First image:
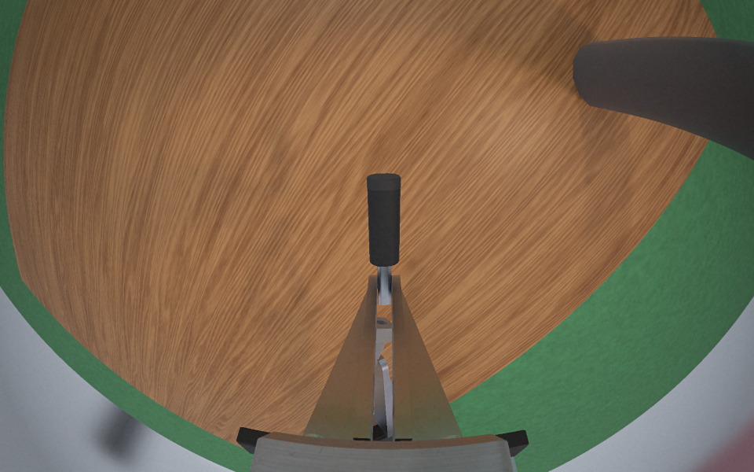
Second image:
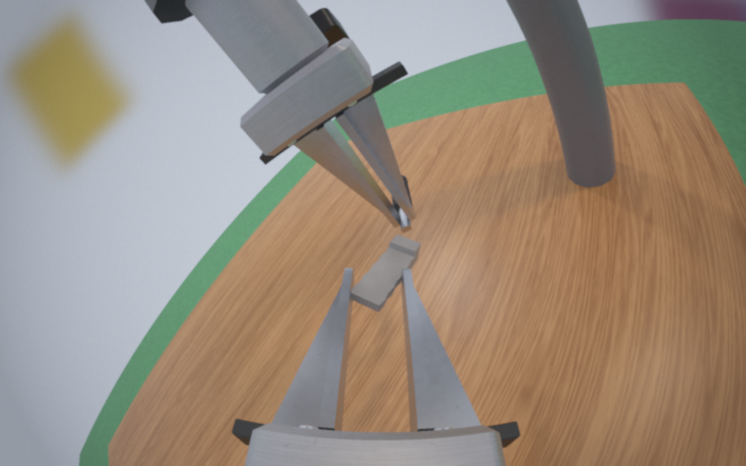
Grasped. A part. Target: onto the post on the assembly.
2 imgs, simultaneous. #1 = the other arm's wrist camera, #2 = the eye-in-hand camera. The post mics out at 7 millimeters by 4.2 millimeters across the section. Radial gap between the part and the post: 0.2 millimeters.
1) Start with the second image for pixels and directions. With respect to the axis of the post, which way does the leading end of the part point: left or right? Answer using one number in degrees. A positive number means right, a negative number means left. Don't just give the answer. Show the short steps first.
Leading end at [407, 247]
50 mm back along its center line: [365, 300]
If it were straight, that would be at [416, 316]
The difference has a component of 48.2 px left
At about 2.18 px/mm, that's 48.2 / 2.18 = 22.1 mm
Its rear end leans asin(22.1 / 50) = 26° that way, so its leading end points right
Answer: 26

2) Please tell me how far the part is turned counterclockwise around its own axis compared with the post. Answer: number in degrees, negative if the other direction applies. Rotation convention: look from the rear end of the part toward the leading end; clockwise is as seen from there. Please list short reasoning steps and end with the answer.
Across its leading end, its midline runs from [394, 242] to [419, 252]
Matched to the post, that would run from [395, 248] to [418, 245]
So it's rolled about 31° clockwise
Answer: -31

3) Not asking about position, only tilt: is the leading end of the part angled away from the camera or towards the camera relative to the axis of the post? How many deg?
Away, 11°

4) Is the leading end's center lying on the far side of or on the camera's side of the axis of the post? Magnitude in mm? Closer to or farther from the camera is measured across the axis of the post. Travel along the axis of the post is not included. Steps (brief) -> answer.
The second image: leading end at [407, 247], post at [406, 229]
The first image: leading end at [381, 322], post at [384, 302]
Let g be the gap along the axis, d the offset away from the second image's camera, and s the offset to the right in the second image
s ≈ -1.2 mm
In the second image it looks 10.6 mm out along the axis: 0.59 g + 0.81 d = 10.6
In the first image it looks 11.2 mm out along the axis: 0.78 g - 0.59 d - 0.22 s = 11.2
Solving: g = 15.4 mm, d = 1.9 mm
Answer: Far side, 1.9 mm

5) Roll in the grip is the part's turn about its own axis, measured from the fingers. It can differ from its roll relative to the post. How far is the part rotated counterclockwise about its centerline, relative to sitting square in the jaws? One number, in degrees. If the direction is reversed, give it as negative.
-6
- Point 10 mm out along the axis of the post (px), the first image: [384, 316]
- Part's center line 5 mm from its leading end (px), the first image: [378, 330]
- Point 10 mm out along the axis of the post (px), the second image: [407, 238]
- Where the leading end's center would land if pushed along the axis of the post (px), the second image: [404, 231]
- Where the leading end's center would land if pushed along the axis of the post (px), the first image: [381, 300]
